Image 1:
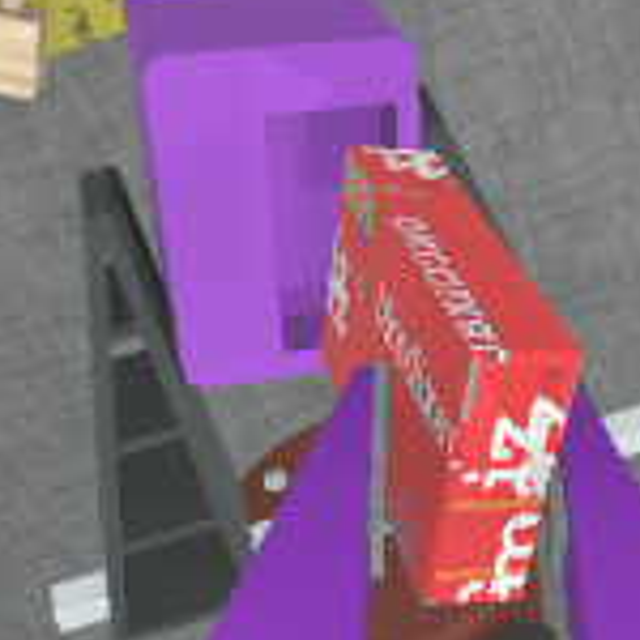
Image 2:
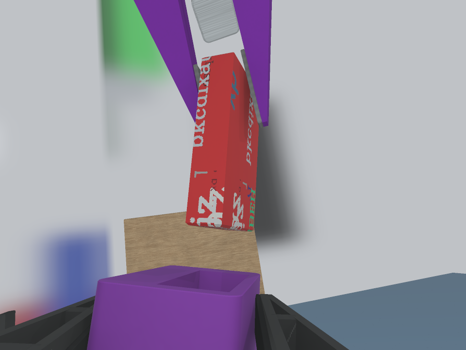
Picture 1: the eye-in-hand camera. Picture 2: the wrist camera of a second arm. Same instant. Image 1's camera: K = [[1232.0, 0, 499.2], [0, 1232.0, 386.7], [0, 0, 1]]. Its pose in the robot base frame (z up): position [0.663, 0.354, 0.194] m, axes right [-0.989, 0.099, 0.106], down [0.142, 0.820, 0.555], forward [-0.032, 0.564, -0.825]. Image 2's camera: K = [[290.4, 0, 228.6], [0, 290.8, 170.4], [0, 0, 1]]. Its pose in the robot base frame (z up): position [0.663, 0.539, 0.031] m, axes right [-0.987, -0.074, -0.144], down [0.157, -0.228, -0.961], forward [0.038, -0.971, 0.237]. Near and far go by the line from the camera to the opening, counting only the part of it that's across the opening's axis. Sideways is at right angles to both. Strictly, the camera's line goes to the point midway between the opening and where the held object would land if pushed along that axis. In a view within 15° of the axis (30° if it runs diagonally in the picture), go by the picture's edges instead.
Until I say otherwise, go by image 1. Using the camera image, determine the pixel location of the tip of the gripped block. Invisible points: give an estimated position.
(373, 253)
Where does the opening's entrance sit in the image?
(337, 233)
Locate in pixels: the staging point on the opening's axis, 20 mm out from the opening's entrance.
(366, 291)
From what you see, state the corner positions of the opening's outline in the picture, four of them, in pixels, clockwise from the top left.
(262, 115), (396, 102), (402, 335), (283, 353)
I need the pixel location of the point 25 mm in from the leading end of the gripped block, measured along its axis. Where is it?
(419, 337)
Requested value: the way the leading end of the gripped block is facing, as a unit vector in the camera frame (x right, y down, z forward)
[-0.31, -0.51, 0.80]
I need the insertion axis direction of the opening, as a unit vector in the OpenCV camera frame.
[-0.31, -0.51, 0.80]
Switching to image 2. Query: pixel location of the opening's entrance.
(211, 278)
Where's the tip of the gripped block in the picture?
(223, 228)
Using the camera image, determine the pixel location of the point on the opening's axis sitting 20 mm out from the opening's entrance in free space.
(216, 216)
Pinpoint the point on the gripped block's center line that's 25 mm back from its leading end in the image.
(228, 159)
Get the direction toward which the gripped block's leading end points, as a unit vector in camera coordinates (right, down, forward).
[-0.07, 0.97, -0.22]
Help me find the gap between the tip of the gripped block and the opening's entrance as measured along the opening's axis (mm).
16.2
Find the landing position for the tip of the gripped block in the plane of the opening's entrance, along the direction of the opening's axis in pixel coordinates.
(220, 278)
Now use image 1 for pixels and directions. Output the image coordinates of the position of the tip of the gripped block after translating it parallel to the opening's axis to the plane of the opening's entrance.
(349, 208)
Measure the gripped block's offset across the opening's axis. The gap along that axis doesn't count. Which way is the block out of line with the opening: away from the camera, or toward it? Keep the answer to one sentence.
It is out of line toward the camera.
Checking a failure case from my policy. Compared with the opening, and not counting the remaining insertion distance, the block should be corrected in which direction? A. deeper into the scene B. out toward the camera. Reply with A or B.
A
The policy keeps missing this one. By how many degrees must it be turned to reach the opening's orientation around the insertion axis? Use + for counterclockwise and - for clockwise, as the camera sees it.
10°
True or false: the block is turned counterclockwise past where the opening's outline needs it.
False
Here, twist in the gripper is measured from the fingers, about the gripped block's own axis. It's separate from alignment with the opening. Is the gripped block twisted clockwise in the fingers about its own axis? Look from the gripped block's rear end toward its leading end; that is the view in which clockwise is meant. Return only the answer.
yes
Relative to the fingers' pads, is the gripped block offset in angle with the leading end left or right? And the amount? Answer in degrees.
15 deg left
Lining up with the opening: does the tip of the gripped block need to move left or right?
left
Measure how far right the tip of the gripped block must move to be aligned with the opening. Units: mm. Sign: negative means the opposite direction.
-3.4
